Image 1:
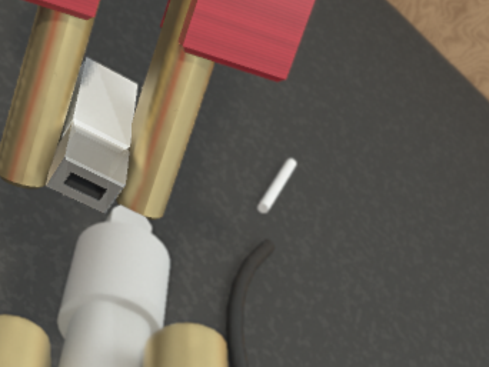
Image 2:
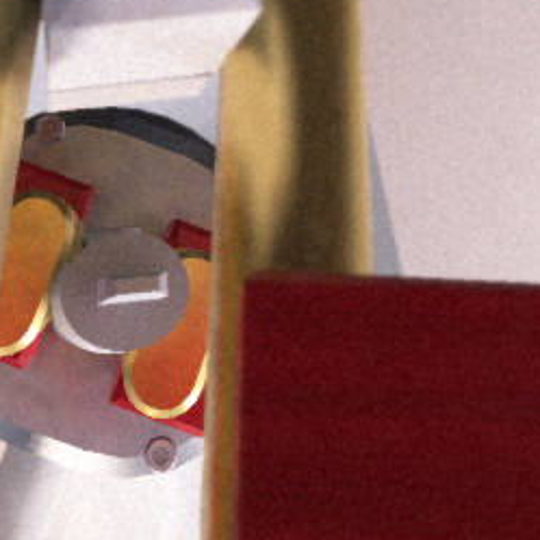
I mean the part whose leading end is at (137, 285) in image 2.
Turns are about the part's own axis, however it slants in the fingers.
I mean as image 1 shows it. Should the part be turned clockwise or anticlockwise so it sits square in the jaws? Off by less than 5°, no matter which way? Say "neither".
anticlockwise
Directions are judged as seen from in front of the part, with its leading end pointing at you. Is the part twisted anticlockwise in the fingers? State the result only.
yes
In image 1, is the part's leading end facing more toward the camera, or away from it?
away
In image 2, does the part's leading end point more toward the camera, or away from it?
toward
